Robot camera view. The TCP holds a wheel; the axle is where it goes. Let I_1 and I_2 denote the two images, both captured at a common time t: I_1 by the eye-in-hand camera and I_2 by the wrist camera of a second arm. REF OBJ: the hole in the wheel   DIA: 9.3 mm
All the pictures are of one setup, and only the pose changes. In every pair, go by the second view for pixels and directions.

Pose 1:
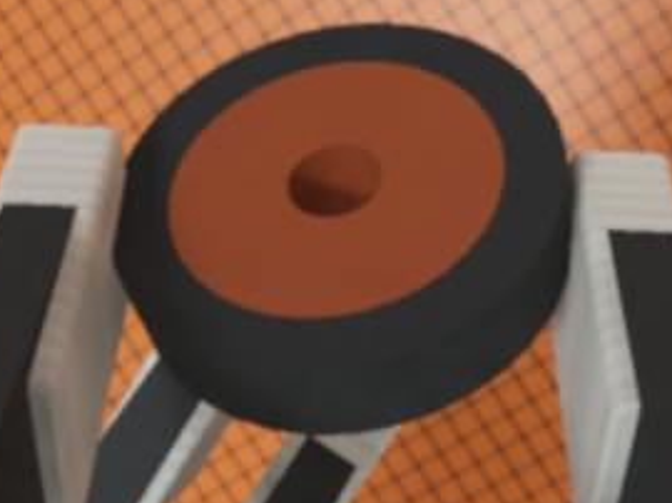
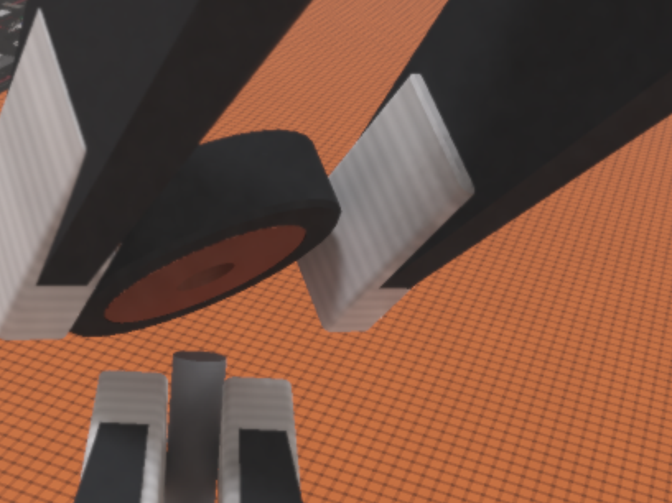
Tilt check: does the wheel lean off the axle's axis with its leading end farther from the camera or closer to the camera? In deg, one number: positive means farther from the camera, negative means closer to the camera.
-21
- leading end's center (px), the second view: [205, 277]
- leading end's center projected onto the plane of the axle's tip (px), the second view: [200, 356]
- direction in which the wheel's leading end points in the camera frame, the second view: [0.39, 0.92, -0.01]
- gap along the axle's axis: 11.9 mm

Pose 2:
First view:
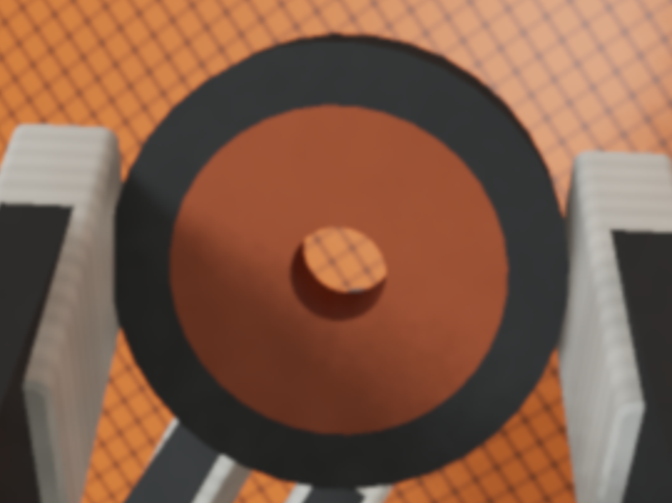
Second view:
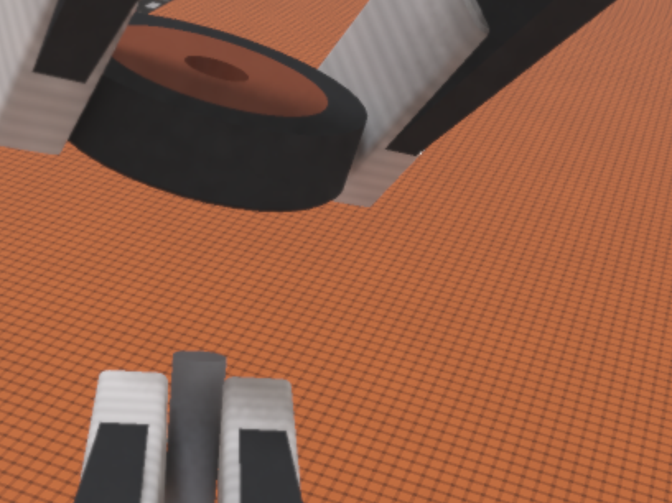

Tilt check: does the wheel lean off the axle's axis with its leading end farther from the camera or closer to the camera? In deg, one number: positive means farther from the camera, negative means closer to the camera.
20
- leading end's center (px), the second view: [199, 144]
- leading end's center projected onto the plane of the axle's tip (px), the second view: [185, 350]
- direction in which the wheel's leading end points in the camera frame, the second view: [-0.27, 0.76, 0.59]
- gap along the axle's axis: 30.5 mm

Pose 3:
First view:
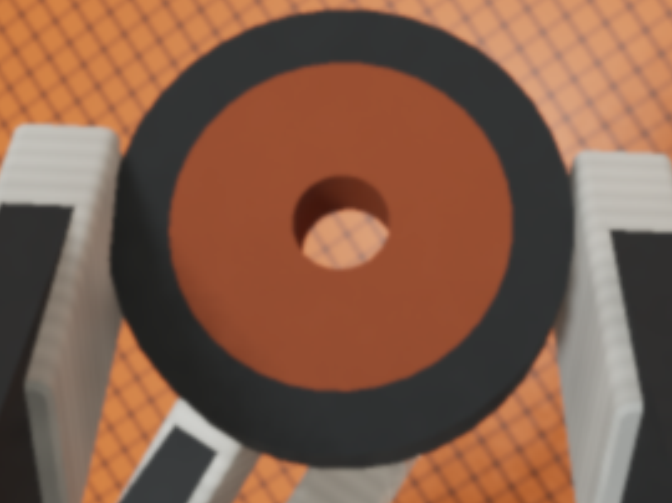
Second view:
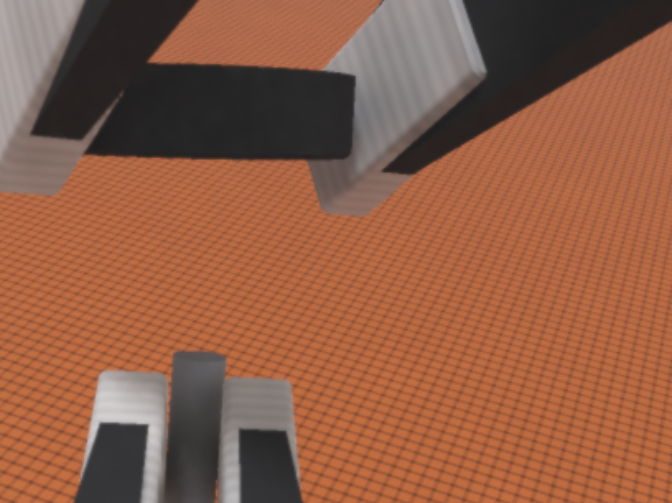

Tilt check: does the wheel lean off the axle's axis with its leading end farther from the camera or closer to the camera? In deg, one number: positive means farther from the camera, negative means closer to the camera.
2
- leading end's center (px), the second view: [199, 154]
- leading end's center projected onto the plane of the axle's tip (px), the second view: [186, 350]
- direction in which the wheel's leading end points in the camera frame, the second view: [-0.02, 0.94, 0.35]
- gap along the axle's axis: 29.1 mm
